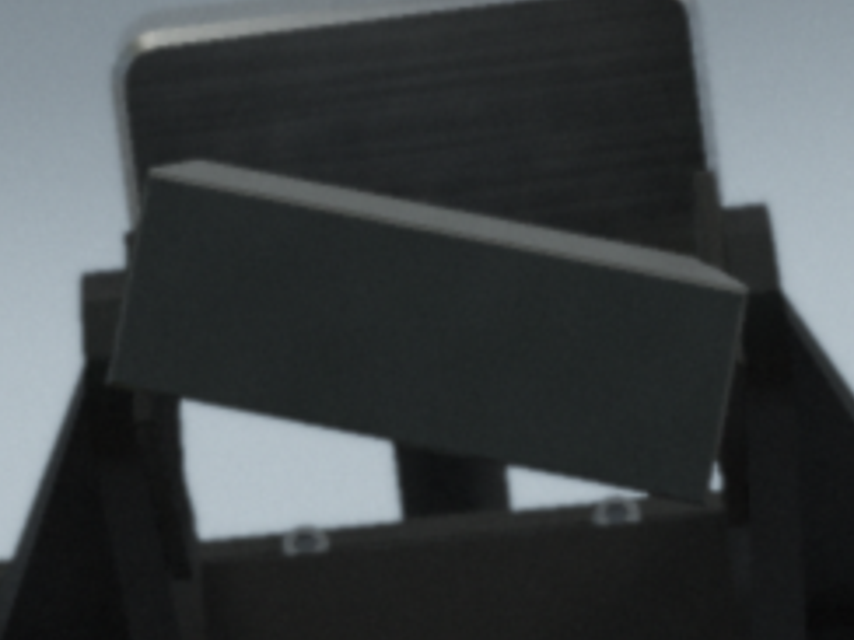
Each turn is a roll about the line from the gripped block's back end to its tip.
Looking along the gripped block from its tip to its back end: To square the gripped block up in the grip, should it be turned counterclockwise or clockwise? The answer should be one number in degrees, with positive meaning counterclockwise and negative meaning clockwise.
17
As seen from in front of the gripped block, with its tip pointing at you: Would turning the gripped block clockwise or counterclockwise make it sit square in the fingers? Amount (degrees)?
counterclockwise, 17°
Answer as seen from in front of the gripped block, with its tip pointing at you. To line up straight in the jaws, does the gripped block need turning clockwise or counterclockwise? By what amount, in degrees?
counterclockwise, 17°
